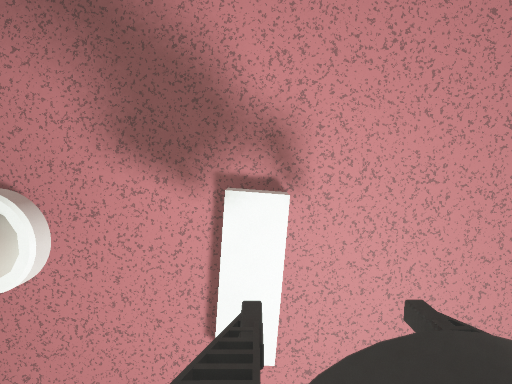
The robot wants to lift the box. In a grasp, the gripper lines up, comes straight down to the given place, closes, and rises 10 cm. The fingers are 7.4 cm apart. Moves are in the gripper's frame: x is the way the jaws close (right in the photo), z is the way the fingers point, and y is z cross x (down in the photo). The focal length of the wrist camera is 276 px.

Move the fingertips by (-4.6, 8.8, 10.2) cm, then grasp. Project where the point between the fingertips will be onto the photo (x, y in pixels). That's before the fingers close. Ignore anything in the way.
(249, 342)

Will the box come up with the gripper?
Yes
